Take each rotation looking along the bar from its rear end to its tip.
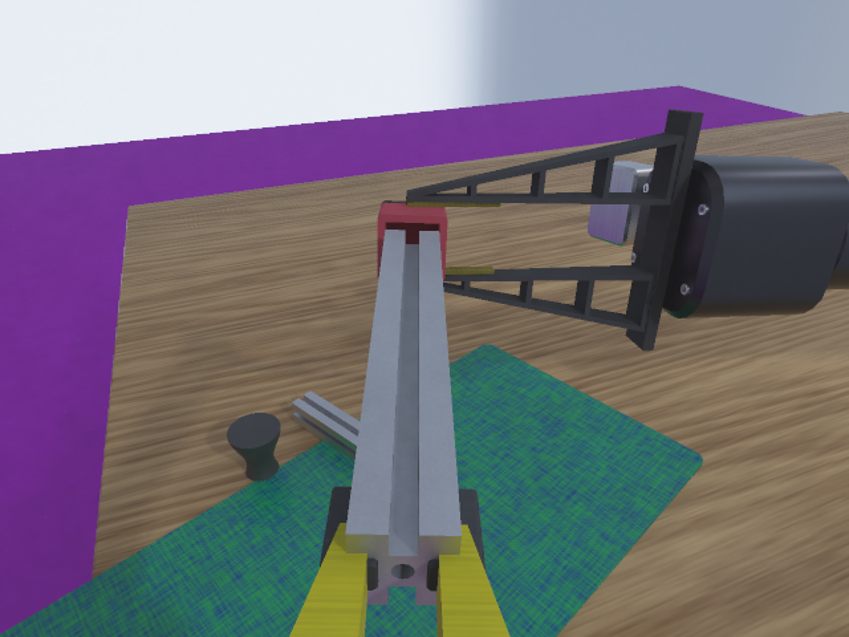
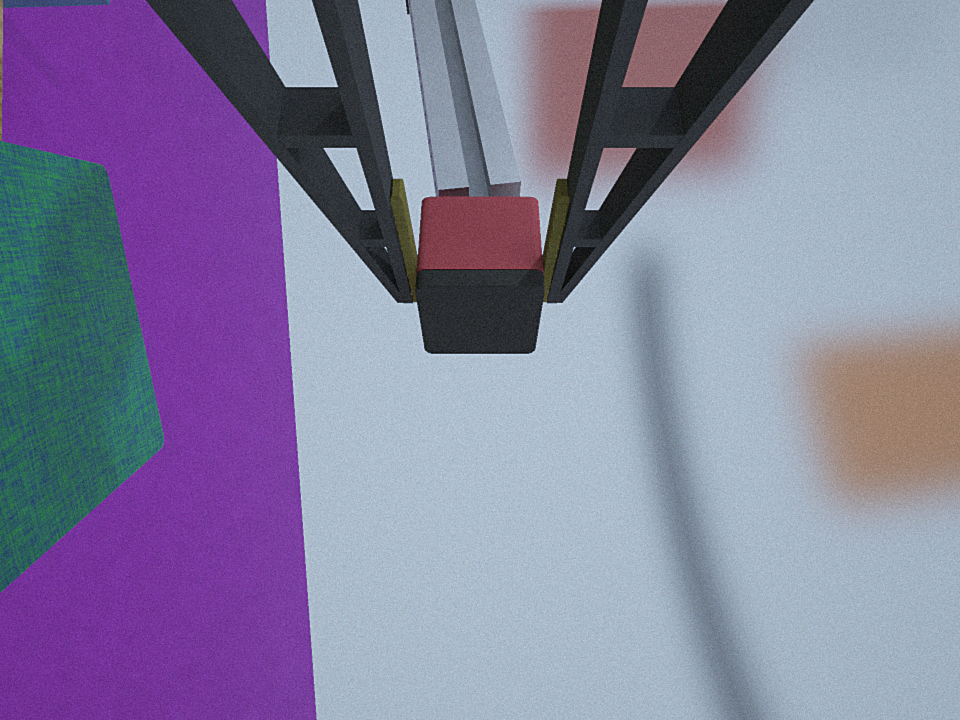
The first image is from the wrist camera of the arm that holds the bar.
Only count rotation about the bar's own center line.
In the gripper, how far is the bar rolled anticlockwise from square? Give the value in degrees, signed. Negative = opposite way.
0
